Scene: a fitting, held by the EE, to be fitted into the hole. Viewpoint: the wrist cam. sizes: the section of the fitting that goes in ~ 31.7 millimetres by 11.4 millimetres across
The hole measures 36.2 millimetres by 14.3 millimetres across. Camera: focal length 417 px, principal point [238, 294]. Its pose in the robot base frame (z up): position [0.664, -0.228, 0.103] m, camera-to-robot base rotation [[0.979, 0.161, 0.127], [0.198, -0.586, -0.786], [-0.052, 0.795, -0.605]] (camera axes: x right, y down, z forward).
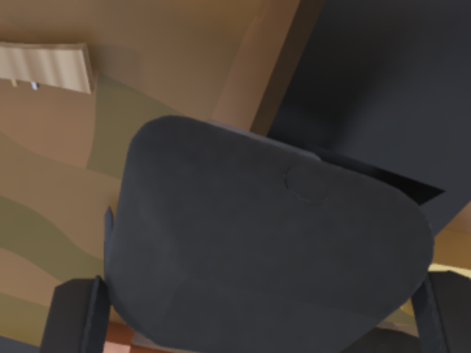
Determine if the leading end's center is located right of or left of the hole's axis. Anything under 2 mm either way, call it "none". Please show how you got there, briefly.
Leading end at [256, 152], hole at [361, 191]
Gap along the axis ≈ 1.4 mm
Pushed straight in, it lands at [256, 148]
Its miss has a component of 101.2 px left
Scale that way ≈ 4.49 px/mm
Offset = 101.2 / 4.49 = 22.5 mm
=> left
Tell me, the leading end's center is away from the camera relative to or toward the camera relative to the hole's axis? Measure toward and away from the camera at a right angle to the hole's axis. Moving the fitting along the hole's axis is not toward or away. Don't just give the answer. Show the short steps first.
Leading end at [256, 152], hole at [361, 191]
Gap along the axis ≈ 1.4 mm
Pushed straight in, it lands at [256, 148]
Its miss has a component of 57.1 px toward the camera
Scale that way ≈ 3.67 px/mm
Offset = 57.1 / 3.67 = 15.6 mm
=> toward
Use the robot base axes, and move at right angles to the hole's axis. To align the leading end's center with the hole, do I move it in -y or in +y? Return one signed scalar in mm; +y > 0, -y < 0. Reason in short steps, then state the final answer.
Move right ≈ 22.5 mm, along [0.92, 0.40, 0.00]
Move away from the camera ≈ 15.6 mm, along [0.40, -0.92, 0.00]
y: 22.5 × 0.4 + 15.6 × -0.92 = -5.4 mm
=> -5.4
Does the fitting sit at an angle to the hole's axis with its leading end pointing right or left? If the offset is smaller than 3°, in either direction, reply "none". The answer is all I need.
none
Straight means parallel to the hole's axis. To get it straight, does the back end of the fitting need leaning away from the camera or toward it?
Toward the camera
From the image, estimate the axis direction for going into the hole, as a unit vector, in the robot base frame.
[0.00, 0.00, -1.00]
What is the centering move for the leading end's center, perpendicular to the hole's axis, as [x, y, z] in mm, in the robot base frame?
[26.8, -5.4, 0.0]
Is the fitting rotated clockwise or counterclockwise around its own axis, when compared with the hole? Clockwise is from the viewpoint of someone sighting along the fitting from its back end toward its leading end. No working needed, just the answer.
clockwise
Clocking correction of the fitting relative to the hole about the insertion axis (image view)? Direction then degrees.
CCW 2 deg
